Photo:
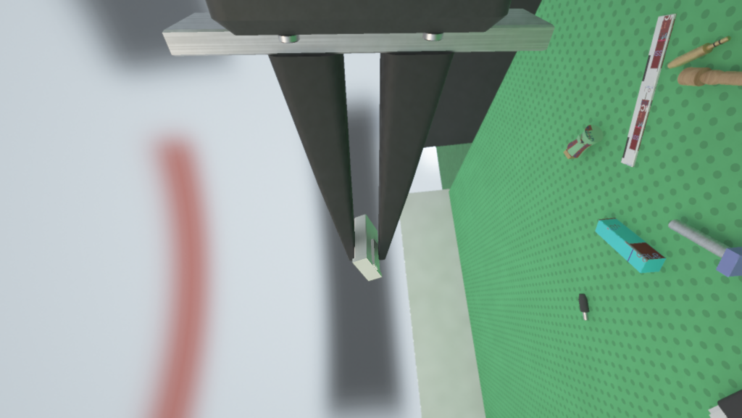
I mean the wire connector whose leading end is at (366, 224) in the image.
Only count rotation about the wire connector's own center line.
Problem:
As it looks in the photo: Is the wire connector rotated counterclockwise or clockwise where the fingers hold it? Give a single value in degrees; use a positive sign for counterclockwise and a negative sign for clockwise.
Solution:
24.8
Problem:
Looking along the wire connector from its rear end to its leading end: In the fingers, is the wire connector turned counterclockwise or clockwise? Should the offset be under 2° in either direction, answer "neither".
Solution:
counterclockwise
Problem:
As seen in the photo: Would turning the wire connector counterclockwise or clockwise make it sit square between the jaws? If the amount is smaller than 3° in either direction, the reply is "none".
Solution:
clockwise
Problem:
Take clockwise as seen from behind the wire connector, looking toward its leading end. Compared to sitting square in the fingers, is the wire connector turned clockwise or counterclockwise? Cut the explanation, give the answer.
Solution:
counterclockwise
